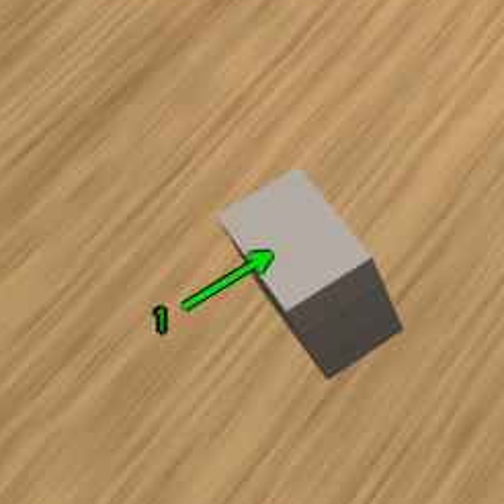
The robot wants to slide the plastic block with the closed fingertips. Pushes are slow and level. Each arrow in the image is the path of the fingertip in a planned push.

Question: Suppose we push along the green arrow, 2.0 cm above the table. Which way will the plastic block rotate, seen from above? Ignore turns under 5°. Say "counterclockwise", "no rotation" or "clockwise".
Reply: clockwise
